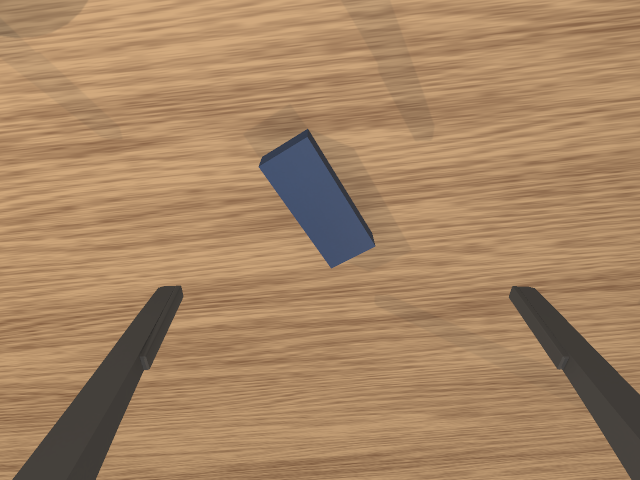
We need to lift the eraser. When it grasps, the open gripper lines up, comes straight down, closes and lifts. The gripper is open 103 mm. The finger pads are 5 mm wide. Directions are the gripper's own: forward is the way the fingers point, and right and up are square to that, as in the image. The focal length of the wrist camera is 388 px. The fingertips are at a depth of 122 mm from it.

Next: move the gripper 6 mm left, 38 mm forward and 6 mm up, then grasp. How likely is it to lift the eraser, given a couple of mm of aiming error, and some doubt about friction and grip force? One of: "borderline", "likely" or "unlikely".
borderline

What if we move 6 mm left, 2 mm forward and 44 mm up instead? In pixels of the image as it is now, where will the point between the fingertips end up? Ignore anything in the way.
[330, 154]

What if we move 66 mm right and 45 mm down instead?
[518, 387]

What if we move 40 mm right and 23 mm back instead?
[503, 346]
